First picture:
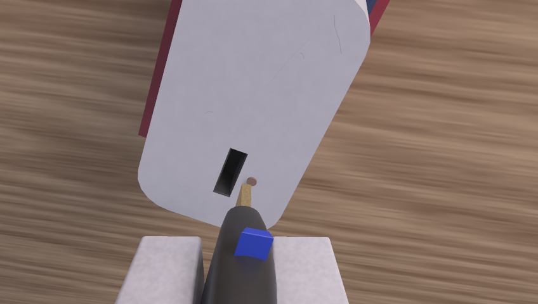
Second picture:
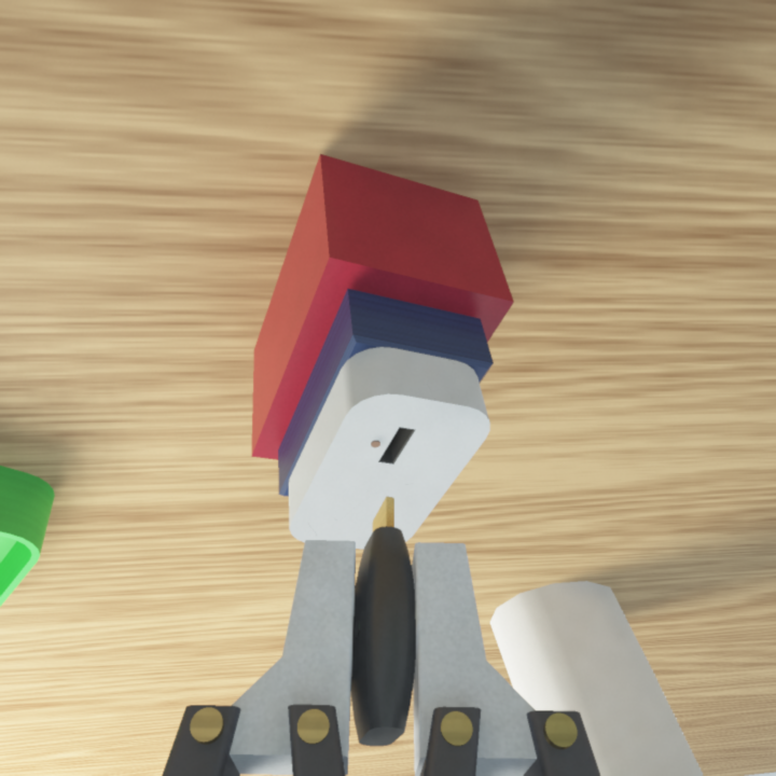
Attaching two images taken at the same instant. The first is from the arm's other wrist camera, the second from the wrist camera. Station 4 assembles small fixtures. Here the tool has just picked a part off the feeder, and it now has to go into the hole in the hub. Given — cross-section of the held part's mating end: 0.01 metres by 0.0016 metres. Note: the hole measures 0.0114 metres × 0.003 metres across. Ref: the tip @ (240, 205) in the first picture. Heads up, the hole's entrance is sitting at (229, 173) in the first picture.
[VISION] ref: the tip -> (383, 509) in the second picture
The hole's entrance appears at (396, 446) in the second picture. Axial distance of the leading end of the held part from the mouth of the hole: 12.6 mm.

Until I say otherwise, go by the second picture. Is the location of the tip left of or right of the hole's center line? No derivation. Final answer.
Left

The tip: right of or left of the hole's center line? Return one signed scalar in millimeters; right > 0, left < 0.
-4.3

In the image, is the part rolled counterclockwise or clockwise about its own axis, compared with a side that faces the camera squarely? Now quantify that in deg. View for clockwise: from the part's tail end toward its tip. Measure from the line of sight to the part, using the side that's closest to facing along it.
16° clockwise

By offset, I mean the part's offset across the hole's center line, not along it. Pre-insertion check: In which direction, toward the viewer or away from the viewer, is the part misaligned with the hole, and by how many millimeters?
Away from the viewer, 2.8 mm

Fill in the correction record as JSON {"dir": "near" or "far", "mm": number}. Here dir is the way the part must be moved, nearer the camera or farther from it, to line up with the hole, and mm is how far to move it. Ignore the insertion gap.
{"dir": "near", "mm": 2.8}

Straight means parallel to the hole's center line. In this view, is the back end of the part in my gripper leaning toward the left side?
Yes

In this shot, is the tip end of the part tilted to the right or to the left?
It's tilted to the right.

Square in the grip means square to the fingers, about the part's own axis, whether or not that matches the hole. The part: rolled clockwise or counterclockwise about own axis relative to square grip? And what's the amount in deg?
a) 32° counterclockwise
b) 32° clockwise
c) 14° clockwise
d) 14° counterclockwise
c

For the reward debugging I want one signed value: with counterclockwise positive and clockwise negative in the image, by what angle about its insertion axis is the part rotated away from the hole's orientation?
5°

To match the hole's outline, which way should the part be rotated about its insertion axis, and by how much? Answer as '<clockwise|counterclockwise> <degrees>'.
clockwise 5

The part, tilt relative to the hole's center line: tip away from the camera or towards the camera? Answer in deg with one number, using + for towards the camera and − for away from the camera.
1

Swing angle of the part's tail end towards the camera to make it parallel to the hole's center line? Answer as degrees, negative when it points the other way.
1
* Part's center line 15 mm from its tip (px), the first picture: (236, 270)
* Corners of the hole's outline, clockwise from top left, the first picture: (231, 149), (245, 154), (228, 195), (214, 191)
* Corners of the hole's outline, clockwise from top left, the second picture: (400, 428), (413, 430), (393, 463), (379, 461)
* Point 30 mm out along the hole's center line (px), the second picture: (416, 581)
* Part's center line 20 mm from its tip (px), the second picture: (382, 608)
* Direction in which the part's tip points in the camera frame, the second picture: [0.00, -0.76, 0.65]
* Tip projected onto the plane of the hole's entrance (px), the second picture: (376, 457)
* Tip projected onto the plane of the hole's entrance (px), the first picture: (249, 161)

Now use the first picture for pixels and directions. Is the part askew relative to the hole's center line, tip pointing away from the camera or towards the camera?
Away

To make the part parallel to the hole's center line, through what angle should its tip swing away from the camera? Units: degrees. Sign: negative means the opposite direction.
-3
